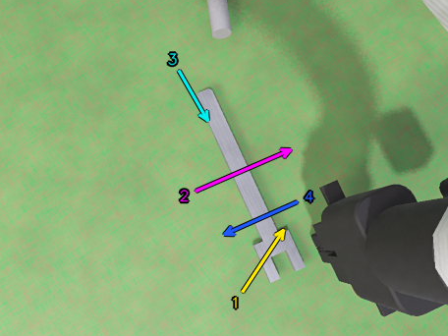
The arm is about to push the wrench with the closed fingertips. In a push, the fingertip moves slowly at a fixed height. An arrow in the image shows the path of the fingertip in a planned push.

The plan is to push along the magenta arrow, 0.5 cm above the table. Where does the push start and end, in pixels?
From (196, 190) to (289, 150)

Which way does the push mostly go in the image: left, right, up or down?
right

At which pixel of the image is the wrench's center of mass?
(247, 188)

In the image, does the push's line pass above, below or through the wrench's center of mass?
Above it

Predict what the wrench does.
It slides, and turns clockwise by about 40° (seen from above).
